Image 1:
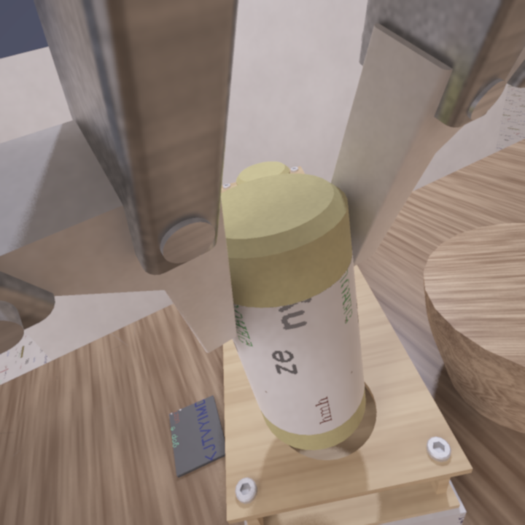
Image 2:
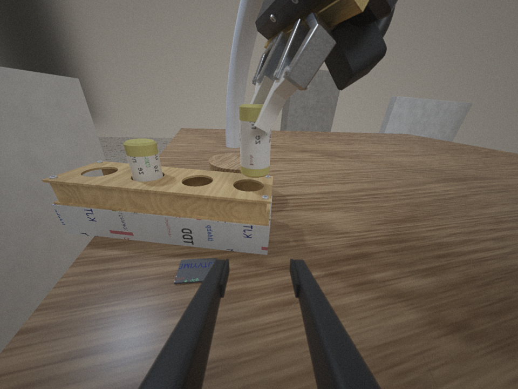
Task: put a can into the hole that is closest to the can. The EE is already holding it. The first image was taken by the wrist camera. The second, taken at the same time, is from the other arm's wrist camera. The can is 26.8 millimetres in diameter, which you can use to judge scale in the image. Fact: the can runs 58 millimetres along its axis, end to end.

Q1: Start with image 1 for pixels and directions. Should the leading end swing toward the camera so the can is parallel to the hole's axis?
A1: no
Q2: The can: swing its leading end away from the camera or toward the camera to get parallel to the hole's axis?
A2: away
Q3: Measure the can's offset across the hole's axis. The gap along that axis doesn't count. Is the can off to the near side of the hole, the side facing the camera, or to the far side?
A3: near
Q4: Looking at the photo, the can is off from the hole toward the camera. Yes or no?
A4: Yes
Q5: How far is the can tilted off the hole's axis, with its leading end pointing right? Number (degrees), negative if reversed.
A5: 1
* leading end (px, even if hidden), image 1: [312, 401]
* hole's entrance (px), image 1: [323, 406]
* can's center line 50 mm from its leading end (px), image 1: [274, 242]
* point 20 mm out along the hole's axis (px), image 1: [315, 365]
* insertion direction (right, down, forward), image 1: [0.21, 0.78, 0.58]
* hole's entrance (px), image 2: [248, 185]
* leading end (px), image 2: [255, 173]
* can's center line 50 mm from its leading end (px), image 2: [255, 115]
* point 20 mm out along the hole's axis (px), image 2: [249, 165]
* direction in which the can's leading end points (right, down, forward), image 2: [-0.02, 0.88, 0.47]
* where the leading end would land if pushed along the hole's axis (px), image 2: [254, 186]
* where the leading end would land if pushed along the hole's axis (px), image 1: [318, 428]
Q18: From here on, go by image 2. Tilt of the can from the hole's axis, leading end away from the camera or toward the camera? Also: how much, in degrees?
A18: 0 degrees
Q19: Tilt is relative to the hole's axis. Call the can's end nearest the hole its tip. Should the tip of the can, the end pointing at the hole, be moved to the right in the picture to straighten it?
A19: No
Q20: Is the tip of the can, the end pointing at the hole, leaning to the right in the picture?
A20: Yes
